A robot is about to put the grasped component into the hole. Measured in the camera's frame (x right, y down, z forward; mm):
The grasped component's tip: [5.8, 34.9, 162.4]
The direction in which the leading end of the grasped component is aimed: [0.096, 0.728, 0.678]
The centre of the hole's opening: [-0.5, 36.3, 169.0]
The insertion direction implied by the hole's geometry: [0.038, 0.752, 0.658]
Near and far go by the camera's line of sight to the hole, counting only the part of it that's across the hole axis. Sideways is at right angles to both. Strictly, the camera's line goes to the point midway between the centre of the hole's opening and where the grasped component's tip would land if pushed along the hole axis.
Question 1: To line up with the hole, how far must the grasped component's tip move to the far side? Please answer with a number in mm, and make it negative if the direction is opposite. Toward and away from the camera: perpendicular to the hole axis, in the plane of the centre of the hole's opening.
4.2
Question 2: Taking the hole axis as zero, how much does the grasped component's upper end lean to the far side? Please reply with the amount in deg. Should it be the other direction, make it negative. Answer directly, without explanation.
-2
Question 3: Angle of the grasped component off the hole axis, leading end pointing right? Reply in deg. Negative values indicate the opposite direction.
3
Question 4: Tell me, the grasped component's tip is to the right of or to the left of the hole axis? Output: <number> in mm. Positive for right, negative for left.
6.3
